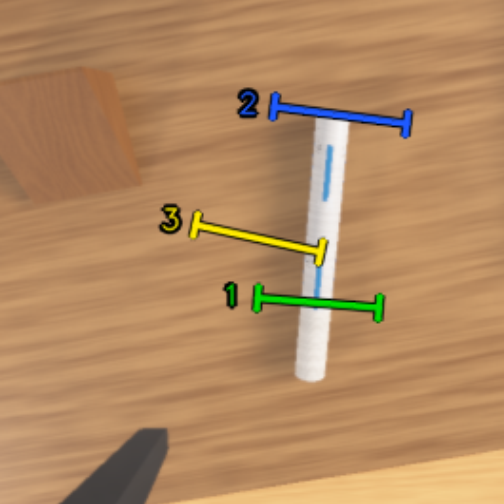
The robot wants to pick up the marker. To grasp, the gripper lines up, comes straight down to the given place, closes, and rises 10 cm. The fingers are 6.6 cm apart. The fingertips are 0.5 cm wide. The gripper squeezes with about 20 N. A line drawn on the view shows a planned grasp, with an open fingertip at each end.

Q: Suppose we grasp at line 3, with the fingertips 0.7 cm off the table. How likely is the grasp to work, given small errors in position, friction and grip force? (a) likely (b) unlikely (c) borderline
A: b
